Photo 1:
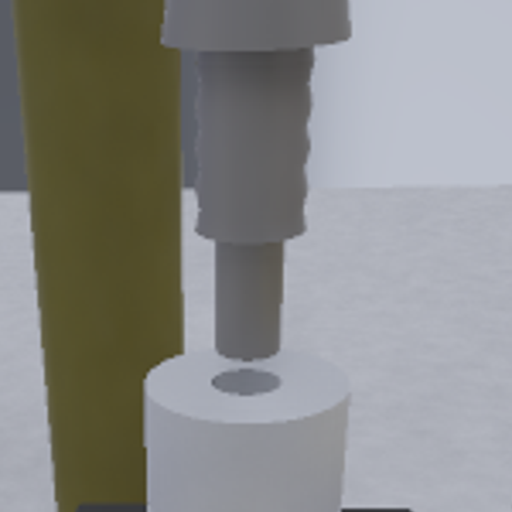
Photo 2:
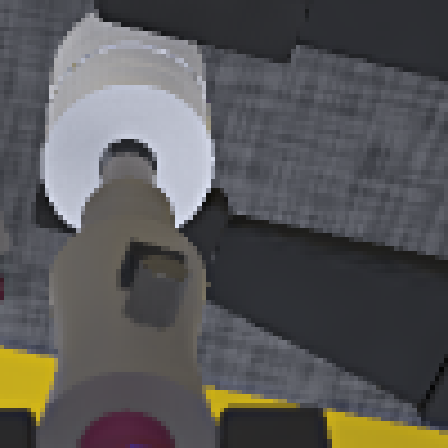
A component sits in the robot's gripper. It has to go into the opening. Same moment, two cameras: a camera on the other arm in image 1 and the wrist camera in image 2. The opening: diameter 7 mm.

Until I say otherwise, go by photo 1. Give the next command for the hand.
It's lined up and straight, so slide it straight in.
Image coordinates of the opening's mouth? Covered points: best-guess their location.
[246, 381]
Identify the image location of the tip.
[247, 349]
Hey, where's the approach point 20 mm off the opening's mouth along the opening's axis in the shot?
[252, 174]
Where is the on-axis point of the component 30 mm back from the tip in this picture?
[256, 11]
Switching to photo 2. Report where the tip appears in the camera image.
[127, 178]
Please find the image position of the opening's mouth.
[127, 166]
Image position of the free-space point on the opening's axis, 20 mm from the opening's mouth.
[127, 240]
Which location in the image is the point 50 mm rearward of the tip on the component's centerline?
[126, 401]
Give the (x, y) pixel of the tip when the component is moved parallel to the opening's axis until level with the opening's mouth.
[127, 166]
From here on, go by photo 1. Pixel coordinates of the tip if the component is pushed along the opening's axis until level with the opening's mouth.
[246, 381]
